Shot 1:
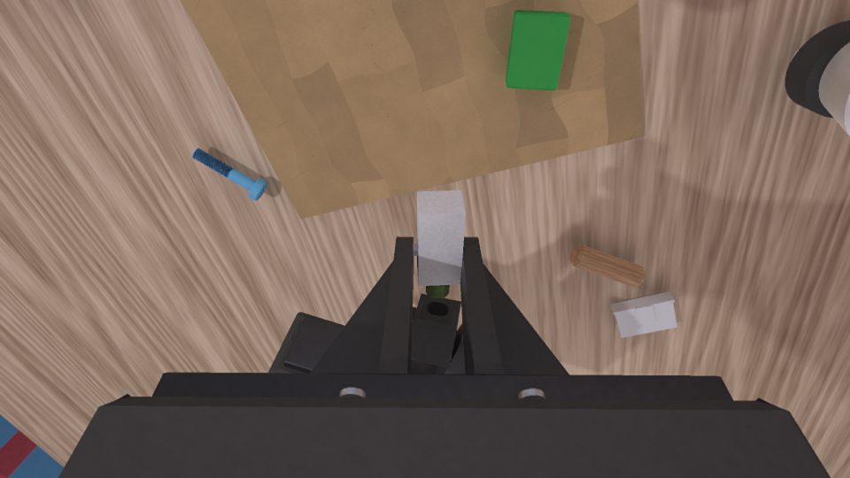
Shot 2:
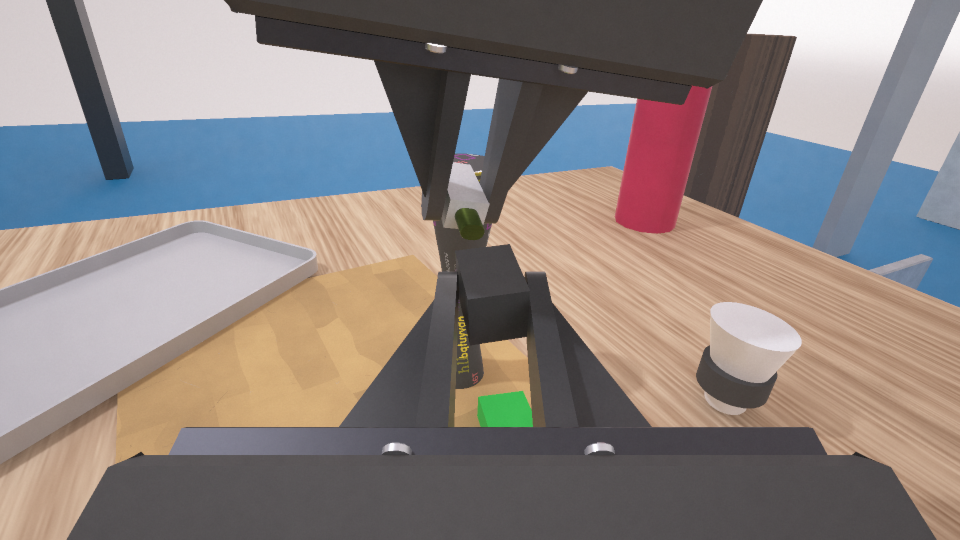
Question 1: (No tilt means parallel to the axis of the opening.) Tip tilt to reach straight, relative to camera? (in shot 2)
4° toward the camera.
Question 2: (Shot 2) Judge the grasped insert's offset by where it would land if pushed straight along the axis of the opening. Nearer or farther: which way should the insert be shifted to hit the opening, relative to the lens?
Farther
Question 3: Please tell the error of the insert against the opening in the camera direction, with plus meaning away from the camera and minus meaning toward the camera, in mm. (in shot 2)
-3.5 mm
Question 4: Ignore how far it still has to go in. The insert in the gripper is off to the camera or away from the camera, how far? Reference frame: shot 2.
To the camera, 3.5 mm.
